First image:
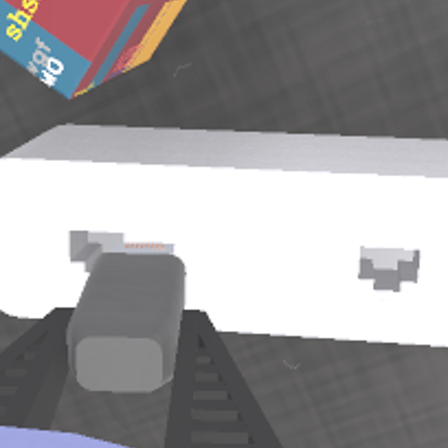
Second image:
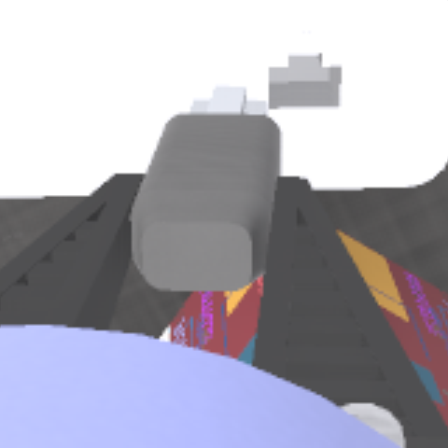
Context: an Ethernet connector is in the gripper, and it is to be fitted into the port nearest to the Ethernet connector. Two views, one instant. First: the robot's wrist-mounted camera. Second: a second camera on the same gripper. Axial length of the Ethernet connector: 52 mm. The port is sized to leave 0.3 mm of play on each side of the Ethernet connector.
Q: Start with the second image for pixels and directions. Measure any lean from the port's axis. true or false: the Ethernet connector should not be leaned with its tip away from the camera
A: true
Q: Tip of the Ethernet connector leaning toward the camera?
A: No
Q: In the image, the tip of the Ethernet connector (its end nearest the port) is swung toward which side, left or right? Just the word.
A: right
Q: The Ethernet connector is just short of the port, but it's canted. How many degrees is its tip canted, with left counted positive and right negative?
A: -7°
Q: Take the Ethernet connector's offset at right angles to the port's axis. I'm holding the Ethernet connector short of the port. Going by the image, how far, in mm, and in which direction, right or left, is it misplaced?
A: 13 mm, left
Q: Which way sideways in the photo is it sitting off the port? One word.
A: left
